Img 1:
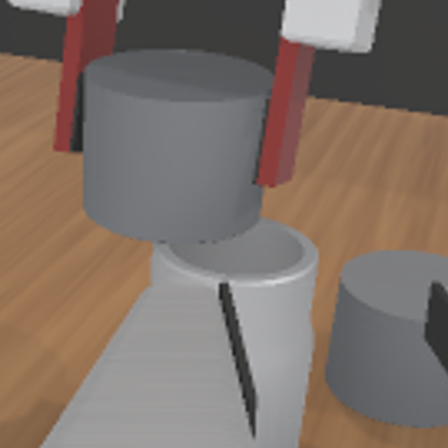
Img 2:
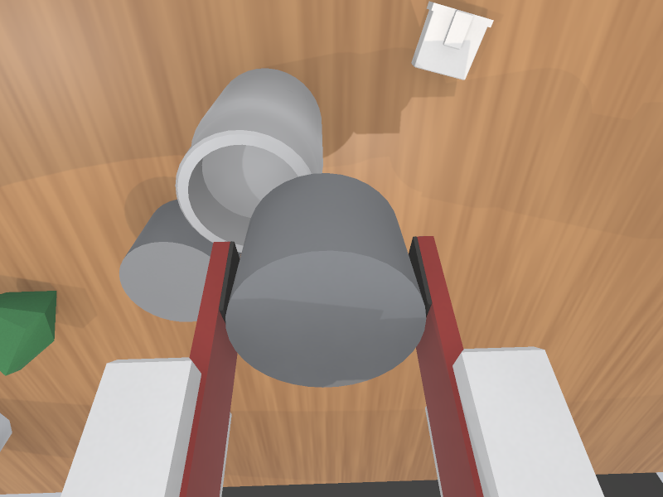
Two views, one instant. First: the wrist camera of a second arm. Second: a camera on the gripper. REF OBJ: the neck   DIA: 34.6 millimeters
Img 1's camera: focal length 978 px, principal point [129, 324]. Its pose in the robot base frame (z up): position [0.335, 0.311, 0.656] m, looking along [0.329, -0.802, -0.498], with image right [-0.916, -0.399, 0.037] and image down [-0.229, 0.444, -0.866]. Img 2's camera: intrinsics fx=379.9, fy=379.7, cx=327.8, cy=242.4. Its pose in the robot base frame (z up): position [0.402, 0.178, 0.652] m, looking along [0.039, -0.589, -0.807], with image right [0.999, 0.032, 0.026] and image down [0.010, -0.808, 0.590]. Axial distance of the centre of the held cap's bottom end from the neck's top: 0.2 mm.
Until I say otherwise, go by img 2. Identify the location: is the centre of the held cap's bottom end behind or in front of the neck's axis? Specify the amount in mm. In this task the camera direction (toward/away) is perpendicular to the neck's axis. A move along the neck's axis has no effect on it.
9.7 mm behind
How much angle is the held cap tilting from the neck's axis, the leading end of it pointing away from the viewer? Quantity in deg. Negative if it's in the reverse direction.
0
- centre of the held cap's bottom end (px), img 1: [171, 206]
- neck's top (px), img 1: [235, 244]
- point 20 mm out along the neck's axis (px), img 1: [244, 154]
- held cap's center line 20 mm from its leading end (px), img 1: [177, 121]
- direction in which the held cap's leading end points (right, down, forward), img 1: [-0.04, 0.87, 0.50]
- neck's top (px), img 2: [247, 200]
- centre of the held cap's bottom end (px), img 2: [323, 241]
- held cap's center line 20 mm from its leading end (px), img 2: [325, 293]
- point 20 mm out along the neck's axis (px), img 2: [233, 249]
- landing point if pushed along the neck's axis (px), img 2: [323, 241]
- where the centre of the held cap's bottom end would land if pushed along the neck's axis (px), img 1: [171, 207]
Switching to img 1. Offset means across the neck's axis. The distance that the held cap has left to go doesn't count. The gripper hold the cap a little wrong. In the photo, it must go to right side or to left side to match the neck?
Right side
